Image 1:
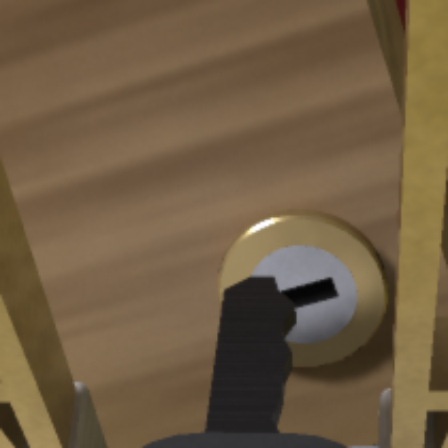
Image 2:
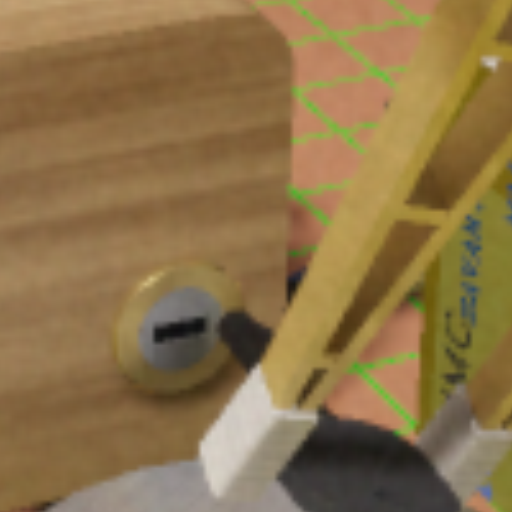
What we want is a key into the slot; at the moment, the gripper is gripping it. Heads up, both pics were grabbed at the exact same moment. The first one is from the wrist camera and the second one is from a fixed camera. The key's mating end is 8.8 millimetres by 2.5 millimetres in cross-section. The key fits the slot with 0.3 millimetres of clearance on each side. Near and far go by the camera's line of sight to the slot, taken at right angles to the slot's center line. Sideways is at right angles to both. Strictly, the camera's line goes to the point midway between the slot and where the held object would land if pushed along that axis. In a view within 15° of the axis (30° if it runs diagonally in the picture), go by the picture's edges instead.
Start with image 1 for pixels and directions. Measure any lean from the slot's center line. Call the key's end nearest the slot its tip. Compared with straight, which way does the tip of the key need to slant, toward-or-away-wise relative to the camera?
Away from the camera
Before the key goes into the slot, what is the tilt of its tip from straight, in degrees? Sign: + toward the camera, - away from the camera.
+3°
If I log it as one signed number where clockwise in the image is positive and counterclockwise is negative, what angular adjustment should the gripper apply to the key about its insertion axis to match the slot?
-18°
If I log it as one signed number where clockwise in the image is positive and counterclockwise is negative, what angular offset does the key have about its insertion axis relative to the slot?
18°
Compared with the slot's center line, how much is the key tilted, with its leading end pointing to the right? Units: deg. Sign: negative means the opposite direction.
-1
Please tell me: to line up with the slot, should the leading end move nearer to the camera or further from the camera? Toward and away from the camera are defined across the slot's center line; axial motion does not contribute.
Further
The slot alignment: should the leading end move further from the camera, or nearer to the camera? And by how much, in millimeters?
11.1 mm further
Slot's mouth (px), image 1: (302, 295)
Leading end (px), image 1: (263, 285)
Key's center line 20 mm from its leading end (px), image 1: (254, 385)
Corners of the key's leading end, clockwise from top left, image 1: (251, 275), (274, 276), (275, 294), (252, 294)
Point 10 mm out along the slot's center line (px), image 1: (298, 333)
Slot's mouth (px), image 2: (181, 329)
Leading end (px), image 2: (234, 316)
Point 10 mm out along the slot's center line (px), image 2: (206, 359)
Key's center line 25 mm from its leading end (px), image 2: (304, 405)
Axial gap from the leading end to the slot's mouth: 18.9 mm
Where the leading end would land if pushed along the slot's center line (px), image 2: (184, 261)
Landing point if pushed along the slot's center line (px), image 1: (273, 214)
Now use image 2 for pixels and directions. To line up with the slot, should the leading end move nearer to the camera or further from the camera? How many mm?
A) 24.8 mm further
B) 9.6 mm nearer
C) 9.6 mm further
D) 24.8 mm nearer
C
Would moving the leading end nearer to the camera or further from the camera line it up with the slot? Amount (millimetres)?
9.6 mm further
